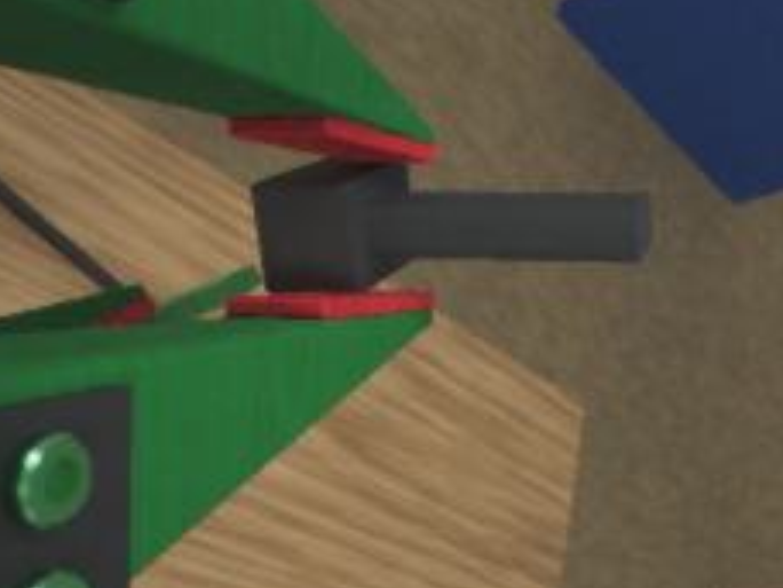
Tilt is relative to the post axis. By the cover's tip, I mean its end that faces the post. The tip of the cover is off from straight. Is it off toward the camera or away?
toward

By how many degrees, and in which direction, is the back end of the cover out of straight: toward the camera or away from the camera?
3°, away from the camera

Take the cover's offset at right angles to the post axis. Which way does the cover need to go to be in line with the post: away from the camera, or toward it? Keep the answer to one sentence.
It needs to go toward the camera.

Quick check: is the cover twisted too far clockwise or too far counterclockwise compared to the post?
clockwise

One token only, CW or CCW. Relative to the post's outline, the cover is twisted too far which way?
CW

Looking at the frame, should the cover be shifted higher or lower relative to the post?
Lower

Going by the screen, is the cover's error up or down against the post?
The error is up on the screen.

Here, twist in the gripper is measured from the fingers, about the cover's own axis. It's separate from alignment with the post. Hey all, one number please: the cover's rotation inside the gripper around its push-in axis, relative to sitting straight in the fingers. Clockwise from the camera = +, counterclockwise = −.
-16°

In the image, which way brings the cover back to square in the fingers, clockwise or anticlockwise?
clockwise

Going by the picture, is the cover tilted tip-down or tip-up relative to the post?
tip-up
